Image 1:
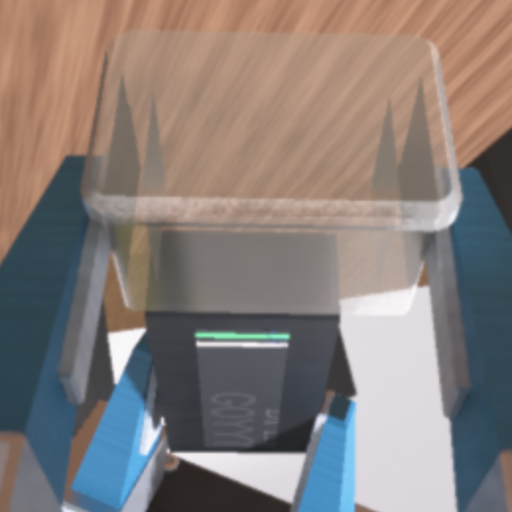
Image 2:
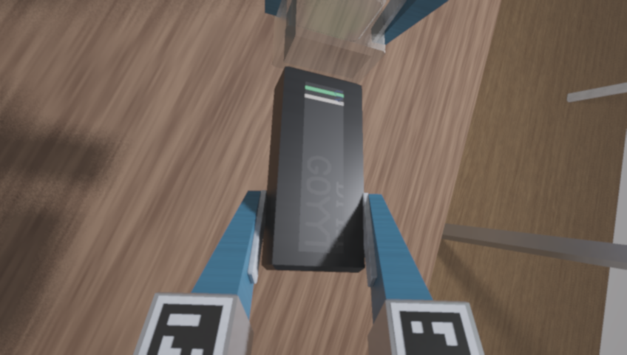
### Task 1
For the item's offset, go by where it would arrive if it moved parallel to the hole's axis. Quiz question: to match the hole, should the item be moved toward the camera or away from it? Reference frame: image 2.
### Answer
Away from it

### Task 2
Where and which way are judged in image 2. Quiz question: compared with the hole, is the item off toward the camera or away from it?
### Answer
Toward it

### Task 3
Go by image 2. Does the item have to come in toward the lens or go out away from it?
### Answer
out

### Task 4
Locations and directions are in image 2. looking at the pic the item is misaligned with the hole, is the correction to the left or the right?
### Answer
to the right

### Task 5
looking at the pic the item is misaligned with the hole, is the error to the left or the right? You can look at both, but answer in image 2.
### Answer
to the left

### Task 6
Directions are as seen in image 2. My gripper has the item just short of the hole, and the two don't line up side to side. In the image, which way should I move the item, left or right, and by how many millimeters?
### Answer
Right, 3.2 mm

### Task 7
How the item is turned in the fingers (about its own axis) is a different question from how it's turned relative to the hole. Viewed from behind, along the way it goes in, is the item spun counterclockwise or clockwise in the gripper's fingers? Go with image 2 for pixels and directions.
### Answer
clockwise
